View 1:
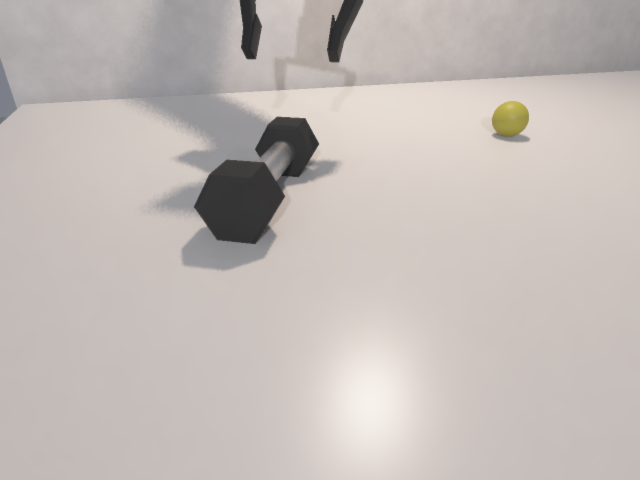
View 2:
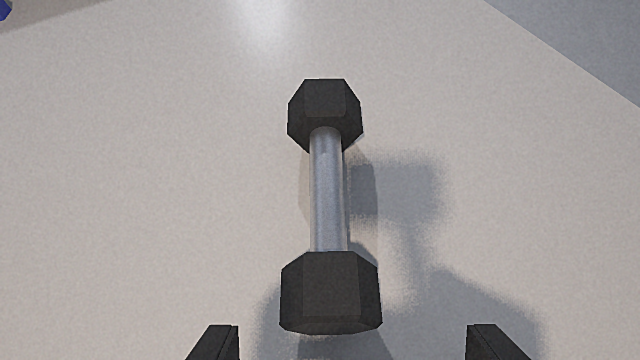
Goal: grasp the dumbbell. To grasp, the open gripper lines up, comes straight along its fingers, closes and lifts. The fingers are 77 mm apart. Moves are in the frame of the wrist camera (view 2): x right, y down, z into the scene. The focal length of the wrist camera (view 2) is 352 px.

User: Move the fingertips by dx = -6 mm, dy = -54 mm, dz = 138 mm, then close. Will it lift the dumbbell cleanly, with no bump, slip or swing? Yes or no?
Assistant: Yes
